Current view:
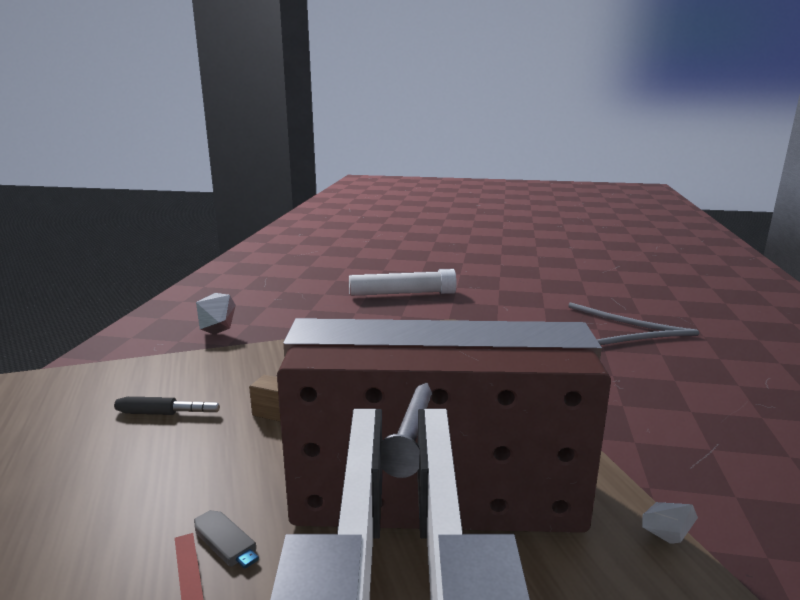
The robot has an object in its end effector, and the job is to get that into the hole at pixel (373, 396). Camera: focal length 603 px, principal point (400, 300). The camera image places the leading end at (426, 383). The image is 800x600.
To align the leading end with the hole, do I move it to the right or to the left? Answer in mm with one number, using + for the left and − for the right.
+20.7
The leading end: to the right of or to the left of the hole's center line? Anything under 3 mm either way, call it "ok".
right
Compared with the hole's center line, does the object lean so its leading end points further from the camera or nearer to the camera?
further
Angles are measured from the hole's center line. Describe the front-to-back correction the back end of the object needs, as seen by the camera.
Leaning away from the camera
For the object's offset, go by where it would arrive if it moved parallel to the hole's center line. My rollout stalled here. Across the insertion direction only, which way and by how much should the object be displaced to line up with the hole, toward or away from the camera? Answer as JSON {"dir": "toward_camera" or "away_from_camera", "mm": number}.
{"dir": "away_from_camera", "mm": 30.8}
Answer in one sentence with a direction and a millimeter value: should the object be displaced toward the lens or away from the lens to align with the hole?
It should be displaced 30.8 mm away from the lens.
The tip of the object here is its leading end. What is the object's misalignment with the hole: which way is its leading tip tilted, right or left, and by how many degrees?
Right, 8.9 degrees
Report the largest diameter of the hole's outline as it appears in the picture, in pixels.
17 px
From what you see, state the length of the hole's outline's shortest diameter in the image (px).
15 px
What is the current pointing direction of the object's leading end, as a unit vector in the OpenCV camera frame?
[0.18, -0.23, 0.96]
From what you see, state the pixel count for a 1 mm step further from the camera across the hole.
2.0
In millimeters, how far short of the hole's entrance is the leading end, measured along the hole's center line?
40.8 mm
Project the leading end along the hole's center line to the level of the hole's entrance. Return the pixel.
(425, 337)
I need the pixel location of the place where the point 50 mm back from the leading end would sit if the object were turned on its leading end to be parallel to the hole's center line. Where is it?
(428, 468)
